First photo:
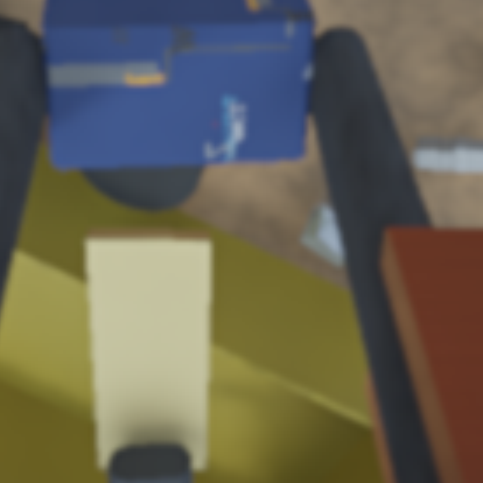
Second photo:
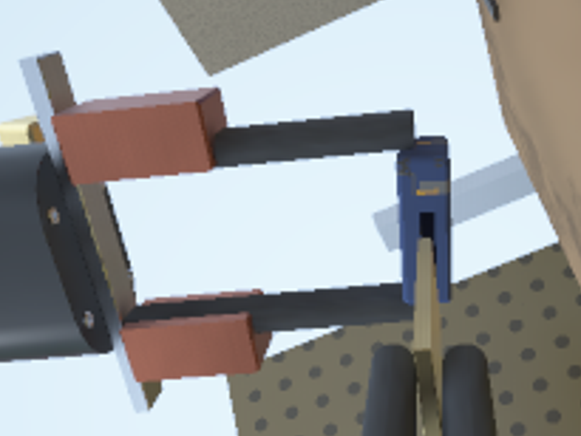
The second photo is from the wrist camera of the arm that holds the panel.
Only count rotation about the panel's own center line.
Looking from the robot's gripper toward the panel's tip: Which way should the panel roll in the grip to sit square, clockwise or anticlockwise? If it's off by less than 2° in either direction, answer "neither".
Clockwise
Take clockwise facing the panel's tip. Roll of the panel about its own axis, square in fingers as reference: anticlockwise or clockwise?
Clockwise
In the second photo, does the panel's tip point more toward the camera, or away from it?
Away
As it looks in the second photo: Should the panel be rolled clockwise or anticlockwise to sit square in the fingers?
Clockwise
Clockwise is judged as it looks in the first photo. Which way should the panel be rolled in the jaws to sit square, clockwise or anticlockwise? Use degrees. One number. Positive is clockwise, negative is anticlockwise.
-6.3
